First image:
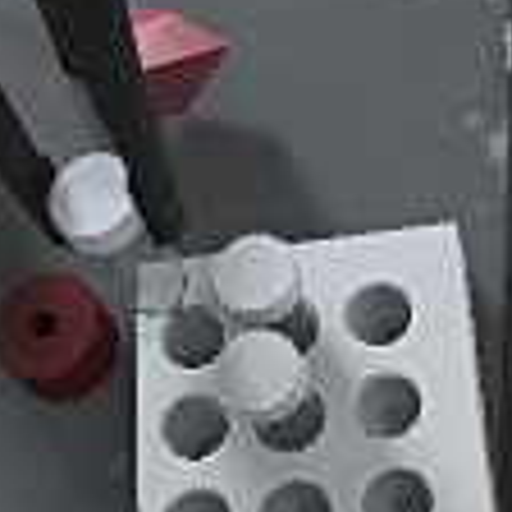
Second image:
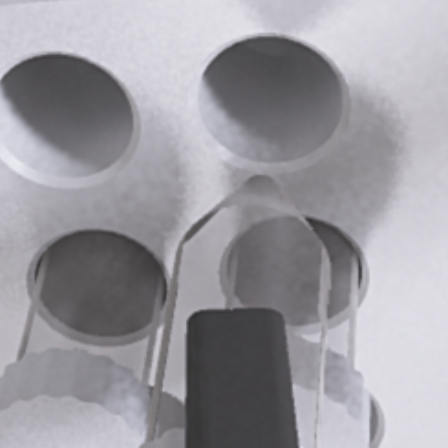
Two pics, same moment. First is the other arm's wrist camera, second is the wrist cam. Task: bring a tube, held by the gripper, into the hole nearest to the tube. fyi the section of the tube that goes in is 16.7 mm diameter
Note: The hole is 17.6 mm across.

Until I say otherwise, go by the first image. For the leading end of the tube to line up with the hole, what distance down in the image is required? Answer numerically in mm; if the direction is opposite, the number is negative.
0.2
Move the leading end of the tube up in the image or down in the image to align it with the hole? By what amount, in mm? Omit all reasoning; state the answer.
0.2 mm down
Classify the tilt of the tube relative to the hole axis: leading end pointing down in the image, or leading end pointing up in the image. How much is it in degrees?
0°
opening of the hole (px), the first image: (193, 337)
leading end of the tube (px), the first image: (172, 309)
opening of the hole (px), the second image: (269, 105)
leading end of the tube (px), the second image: (261, 190)
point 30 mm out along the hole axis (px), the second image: (252, 253)
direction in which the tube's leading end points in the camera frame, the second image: [0.07, -0.69, 0.72]
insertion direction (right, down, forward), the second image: [0.07, -0.69, 0.72]
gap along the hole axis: 18.1 mm
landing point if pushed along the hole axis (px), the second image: (271, 104)
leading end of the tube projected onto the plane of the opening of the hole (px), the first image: (192, 337)
